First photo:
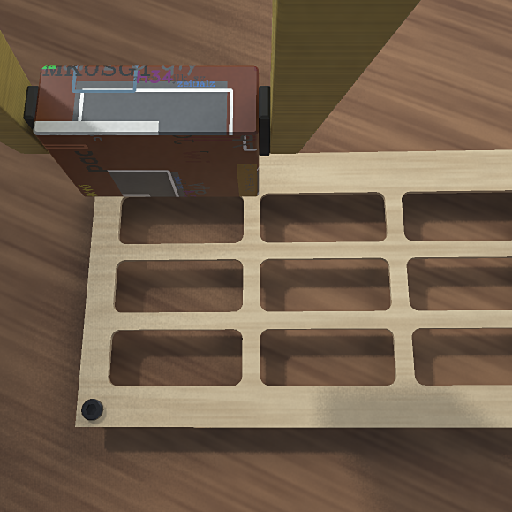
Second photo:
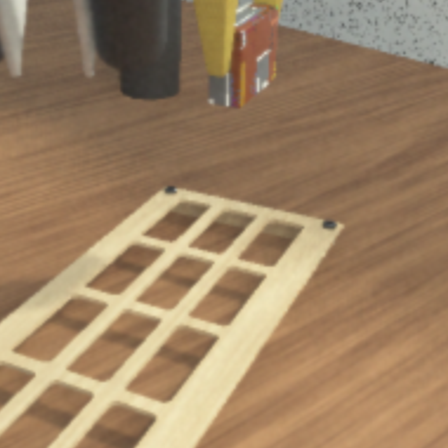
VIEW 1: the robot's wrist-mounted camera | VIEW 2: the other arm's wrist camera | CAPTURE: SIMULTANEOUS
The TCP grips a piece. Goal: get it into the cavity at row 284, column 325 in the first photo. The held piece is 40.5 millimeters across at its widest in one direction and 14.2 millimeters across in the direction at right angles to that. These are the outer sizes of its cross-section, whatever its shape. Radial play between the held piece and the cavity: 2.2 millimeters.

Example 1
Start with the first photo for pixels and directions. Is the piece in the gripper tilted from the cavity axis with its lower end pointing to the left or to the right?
left
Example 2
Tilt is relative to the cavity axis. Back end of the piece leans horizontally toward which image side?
Right
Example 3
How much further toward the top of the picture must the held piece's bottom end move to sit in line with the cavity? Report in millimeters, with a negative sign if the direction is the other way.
-11.2
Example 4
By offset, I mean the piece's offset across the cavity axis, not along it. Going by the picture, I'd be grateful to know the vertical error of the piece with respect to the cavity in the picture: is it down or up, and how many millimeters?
Up, 11.2 mm
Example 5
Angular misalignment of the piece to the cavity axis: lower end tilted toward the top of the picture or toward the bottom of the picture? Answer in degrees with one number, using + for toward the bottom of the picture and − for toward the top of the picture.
0
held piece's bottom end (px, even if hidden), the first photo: [172, 168]
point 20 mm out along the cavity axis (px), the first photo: [329, 270]
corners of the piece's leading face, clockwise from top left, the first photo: [89, 143], [257, 143], [257, 195], [84, 195]
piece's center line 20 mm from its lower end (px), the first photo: [157, 128]
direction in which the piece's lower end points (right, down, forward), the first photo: [0.00, 0.29, 0.96]
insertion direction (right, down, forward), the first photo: [0.04, 0.29, 0.96]
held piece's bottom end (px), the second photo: [242, 90]
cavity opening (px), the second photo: [175, 279]
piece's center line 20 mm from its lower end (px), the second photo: [244, 44]
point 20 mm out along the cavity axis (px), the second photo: [175, 238]
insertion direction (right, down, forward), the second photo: [0.00, 0.89, 0.45]
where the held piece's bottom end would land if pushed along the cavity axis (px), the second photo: [236, 244]
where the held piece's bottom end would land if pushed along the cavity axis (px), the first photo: [209, 254]
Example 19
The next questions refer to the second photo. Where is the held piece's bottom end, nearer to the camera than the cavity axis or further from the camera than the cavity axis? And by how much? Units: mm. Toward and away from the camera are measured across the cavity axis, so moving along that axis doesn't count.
further, 32.3 mm
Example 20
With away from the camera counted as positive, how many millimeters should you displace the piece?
-32.3 mm
